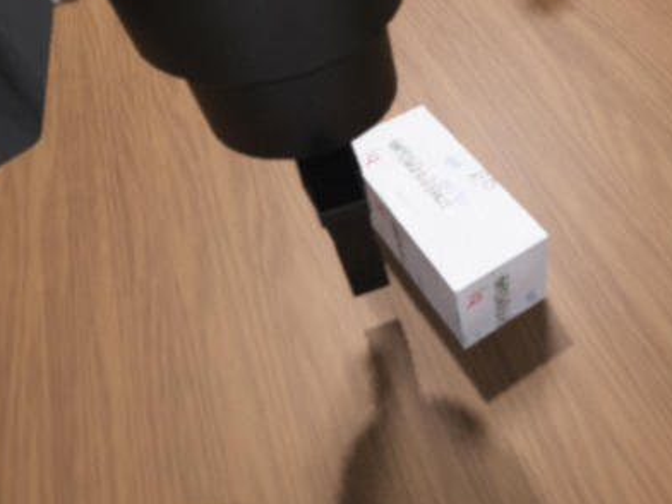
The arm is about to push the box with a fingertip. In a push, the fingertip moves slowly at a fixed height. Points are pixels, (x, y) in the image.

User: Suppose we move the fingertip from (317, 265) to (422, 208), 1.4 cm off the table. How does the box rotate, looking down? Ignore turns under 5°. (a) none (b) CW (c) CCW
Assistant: b
